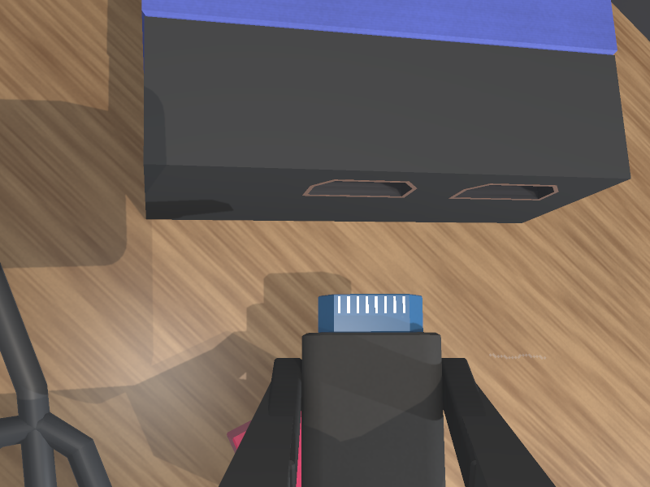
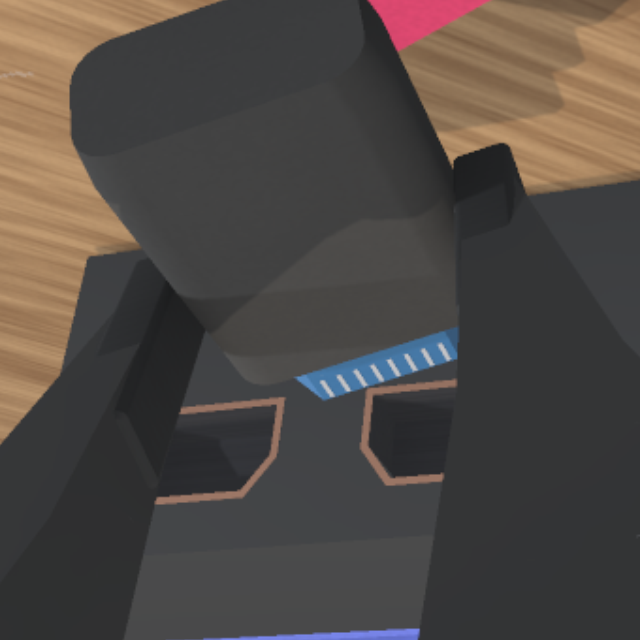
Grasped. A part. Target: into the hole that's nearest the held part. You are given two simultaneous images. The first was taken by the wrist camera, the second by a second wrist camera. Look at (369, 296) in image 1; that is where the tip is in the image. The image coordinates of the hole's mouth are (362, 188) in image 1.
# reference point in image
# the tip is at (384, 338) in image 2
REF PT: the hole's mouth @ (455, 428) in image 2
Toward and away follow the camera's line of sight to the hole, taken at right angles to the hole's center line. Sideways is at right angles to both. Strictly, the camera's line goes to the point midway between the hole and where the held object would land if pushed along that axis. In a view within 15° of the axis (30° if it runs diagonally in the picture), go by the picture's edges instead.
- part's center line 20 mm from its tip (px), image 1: (371, 389)
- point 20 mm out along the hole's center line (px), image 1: (367, 276)
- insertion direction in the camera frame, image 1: [-0.04, -0.98, 0.18]
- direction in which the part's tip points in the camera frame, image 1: [0.00, -0.99, 0.17]
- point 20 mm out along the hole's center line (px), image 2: (399, 351)
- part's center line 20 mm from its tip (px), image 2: (322, 237)
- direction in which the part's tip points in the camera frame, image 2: [0.29, 0.58, 0.76]
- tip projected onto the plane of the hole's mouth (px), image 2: (454, 435)
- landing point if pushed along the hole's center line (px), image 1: (363, 187)

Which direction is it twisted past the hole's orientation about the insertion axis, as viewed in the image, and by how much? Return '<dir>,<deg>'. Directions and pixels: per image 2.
counterclockwise,14.3

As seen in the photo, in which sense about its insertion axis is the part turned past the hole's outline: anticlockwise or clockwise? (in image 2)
anticlockwise

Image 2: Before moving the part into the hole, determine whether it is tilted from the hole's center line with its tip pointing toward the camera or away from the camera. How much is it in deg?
toward, 0.1°

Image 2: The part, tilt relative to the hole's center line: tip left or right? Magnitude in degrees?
left, 2.5°

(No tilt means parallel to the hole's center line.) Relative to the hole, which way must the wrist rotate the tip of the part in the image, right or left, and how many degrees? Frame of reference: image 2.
Right, 2.5 degrees

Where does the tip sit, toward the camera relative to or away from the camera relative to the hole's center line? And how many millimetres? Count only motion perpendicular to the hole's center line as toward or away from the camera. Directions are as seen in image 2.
toward, 0.7 mm

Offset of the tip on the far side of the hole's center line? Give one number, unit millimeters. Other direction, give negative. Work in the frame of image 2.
-0.7

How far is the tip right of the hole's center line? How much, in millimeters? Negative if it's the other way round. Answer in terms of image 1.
0.2
